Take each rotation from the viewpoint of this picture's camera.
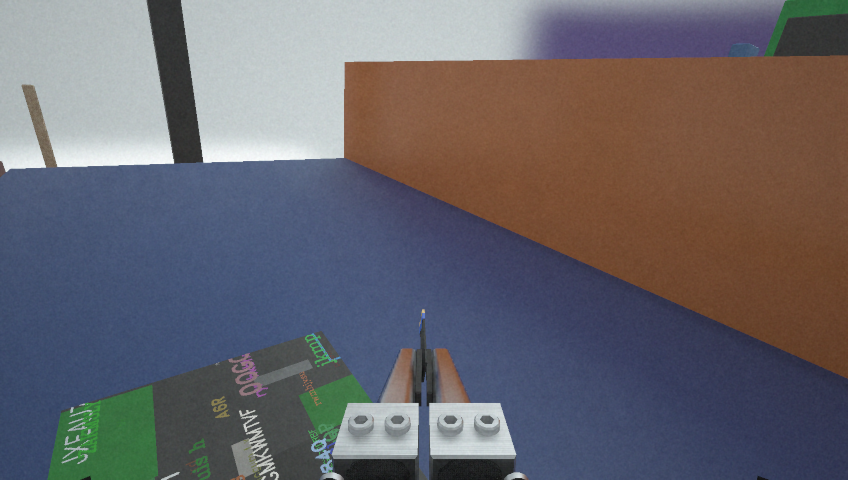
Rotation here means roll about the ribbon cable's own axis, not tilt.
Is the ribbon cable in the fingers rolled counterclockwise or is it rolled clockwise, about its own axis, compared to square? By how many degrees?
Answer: clockwise, 9.8 deg

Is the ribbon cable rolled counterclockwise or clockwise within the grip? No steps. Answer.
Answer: clockwise

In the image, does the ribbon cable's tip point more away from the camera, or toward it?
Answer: away
